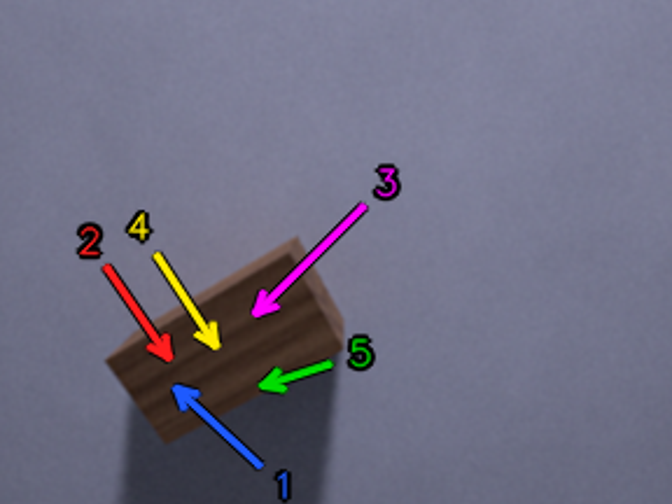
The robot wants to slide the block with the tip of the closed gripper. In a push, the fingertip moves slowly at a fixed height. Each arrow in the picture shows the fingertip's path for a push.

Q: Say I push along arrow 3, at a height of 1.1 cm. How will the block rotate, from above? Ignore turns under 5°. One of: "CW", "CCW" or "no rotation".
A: no rotation
